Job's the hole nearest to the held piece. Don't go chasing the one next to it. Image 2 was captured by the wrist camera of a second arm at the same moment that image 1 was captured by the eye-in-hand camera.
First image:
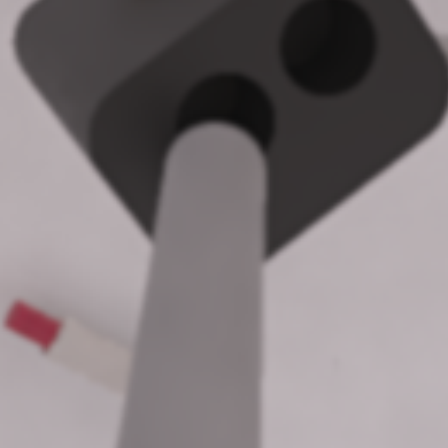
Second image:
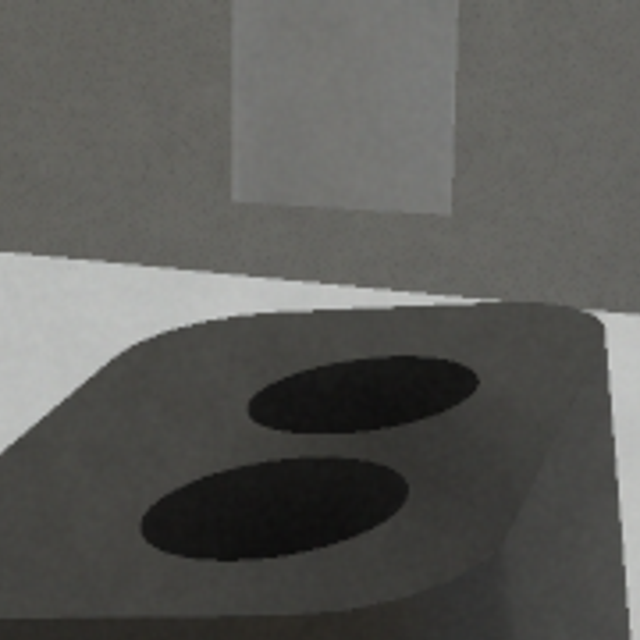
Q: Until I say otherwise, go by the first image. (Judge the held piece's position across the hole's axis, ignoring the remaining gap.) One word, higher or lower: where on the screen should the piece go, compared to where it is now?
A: higher

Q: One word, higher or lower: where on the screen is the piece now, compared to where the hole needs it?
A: lower

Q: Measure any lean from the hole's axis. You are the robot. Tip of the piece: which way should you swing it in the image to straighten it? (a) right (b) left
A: b

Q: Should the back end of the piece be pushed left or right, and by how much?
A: Right, 15°

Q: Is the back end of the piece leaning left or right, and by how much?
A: Left, 15°

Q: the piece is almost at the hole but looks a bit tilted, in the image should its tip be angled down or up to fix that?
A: its tip should be angled down.

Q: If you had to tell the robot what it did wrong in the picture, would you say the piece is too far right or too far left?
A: I'd say it's too far left.
